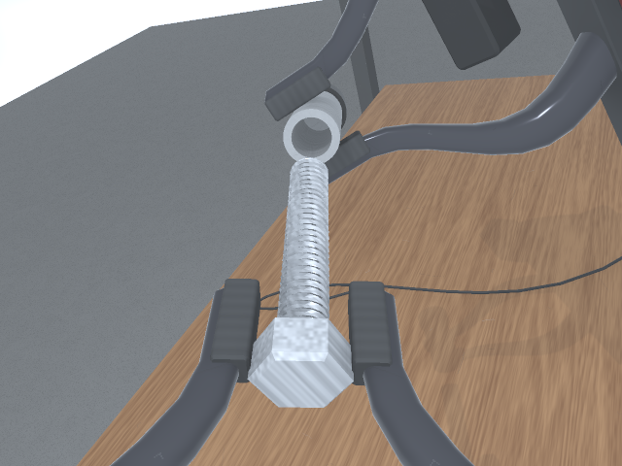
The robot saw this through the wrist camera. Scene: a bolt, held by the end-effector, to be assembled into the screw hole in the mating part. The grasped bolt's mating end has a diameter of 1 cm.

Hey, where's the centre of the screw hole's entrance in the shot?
[311, 137]
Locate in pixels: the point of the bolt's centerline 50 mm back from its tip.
[302, 324]
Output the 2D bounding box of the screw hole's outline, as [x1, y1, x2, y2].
[291, 117, 331, 157]
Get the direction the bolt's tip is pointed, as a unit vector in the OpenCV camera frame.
[0.02, -0.65, 0.76]
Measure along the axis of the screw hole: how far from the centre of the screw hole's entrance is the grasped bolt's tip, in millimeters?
Hard to tell from nearly end-on: roughly 9 to 25 mm. A look from the side would settle it.
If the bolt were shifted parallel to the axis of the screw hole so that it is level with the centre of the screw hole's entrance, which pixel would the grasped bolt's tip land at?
[312, 160]
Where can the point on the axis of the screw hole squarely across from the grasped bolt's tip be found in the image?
[308, 147]
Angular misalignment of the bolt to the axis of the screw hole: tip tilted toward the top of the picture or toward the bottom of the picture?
up
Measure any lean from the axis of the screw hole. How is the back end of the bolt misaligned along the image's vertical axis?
Tilted down
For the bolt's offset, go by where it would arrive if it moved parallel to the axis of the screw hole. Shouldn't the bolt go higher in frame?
Yes
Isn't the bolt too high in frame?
No
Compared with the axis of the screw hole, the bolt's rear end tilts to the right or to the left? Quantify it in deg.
right, 2°
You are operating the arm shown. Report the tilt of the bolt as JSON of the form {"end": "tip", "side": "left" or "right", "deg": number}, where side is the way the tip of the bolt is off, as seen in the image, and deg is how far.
{"end": "tip", "side": "left", "deg": 2}
